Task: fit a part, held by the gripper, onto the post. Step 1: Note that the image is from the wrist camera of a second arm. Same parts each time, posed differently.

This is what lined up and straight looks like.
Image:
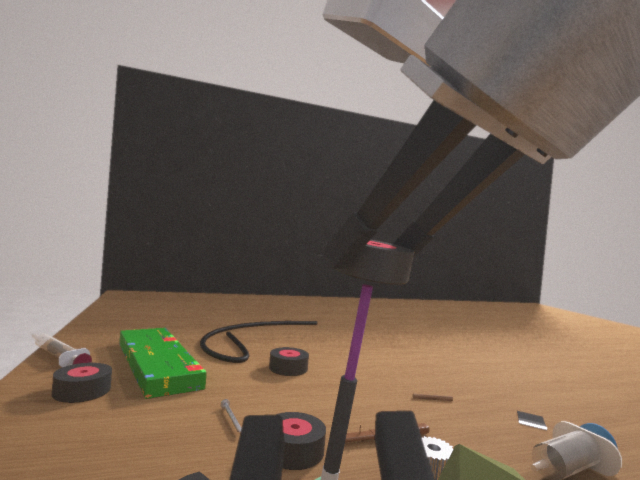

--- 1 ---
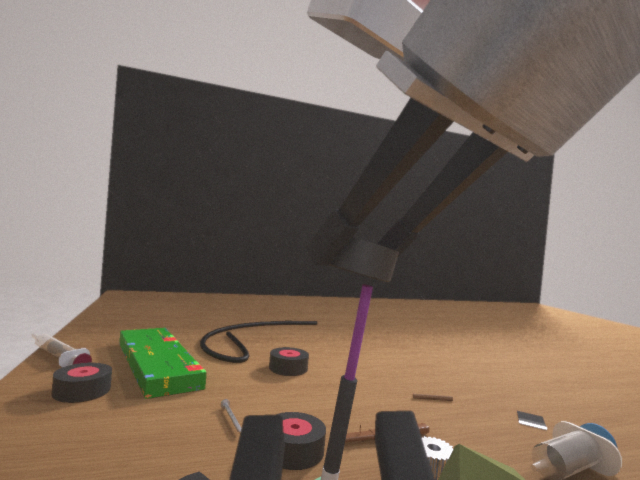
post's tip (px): (367, 286)

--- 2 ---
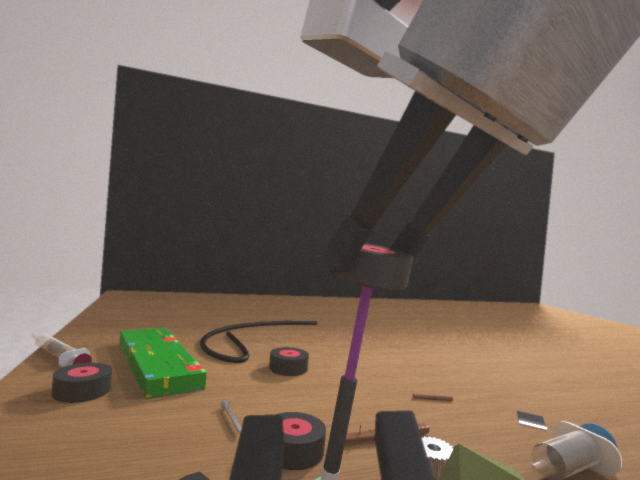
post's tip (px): (367, 286)

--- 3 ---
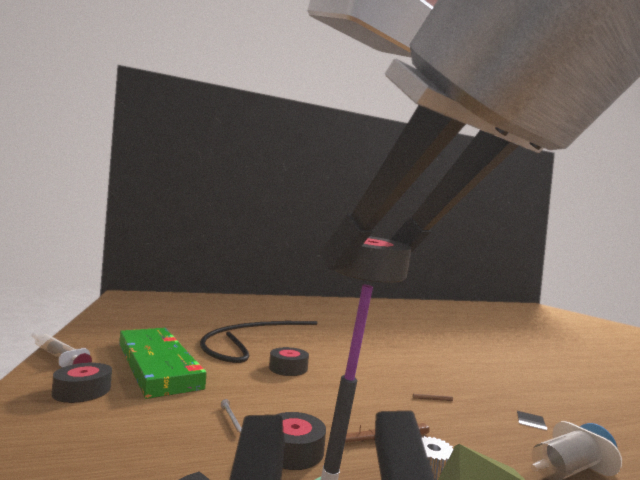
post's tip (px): (367, 286)

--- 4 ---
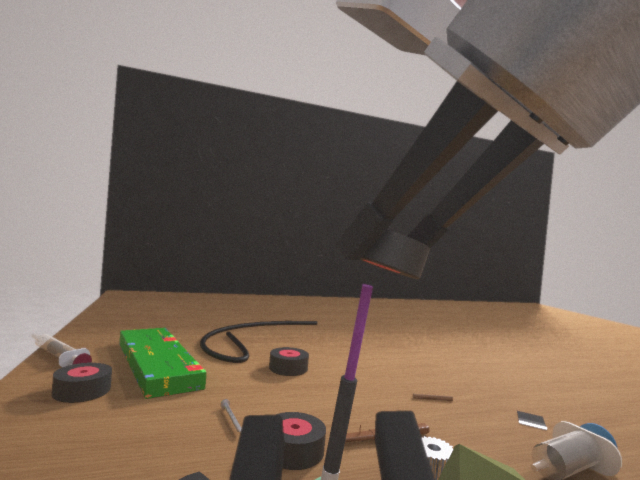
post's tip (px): (367, 286)

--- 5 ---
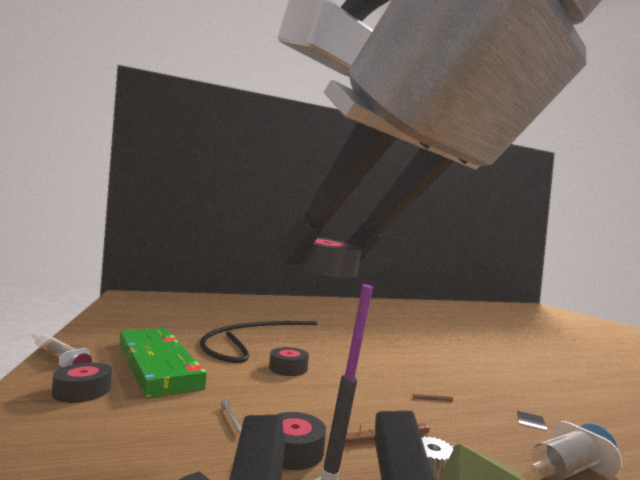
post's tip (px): (367, 286)

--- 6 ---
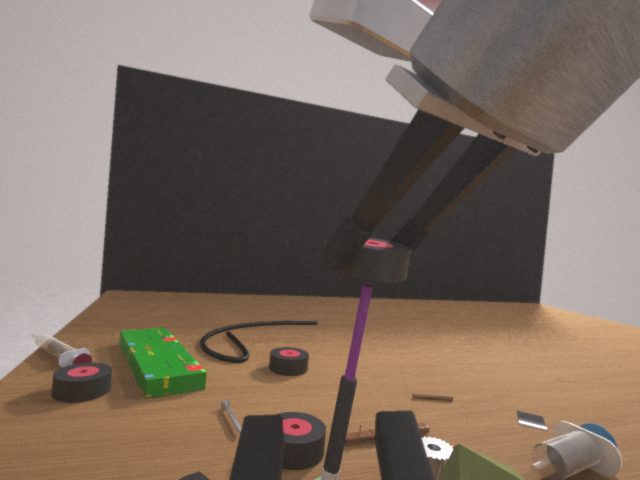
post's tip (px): (367, 286)

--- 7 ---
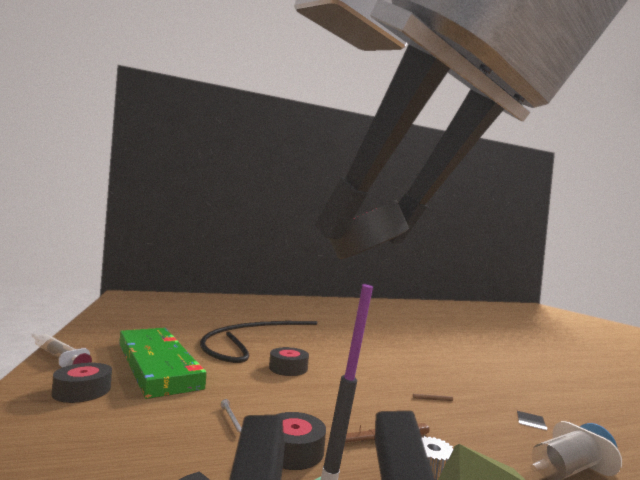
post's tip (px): (367, 286)
